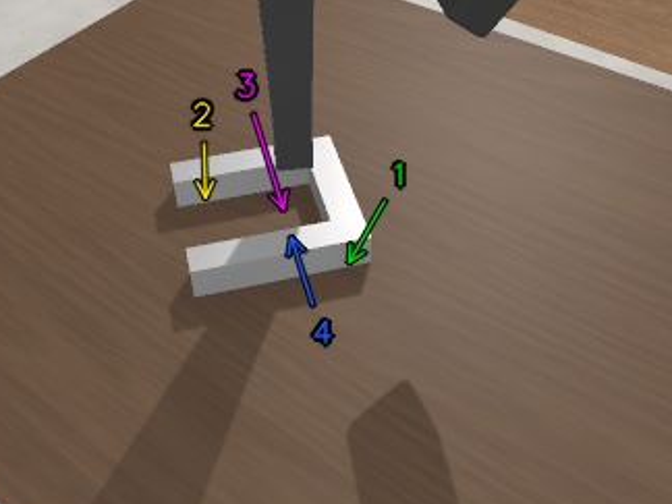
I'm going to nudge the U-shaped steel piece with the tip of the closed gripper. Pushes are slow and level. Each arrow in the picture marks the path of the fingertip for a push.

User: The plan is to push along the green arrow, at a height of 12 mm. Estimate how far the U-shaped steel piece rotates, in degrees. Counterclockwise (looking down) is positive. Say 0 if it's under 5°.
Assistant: -18

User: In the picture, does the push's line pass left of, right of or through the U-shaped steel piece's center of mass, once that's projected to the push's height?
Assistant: Right of it

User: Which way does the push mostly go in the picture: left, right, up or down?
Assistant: down

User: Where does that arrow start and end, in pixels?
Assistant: From [384, 200] to [349, 262]
